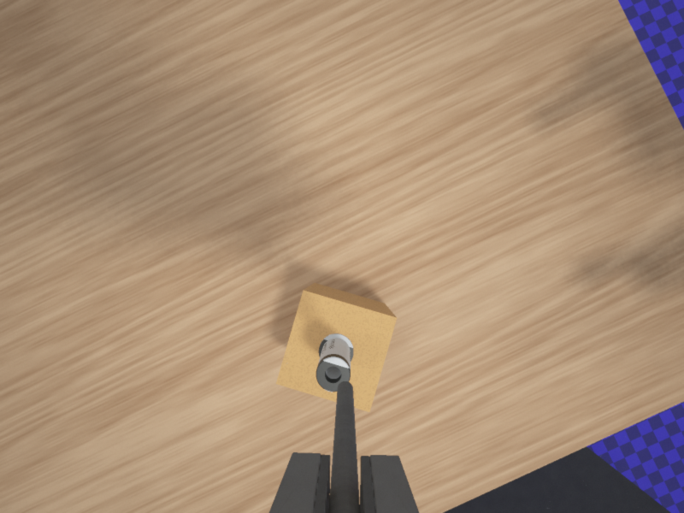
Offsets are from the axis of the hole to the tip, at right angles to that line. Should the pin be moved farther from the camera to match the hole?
Yes
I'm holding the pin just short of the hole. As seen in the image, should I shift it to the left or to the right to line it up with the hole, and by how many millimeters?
To the left, 5 mm
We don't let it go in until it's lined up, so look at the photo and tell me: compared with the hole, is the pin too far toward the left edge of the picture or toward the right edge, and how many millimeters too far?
Toward the right edge, 5 mm
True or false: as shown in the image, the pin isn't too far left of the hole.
True
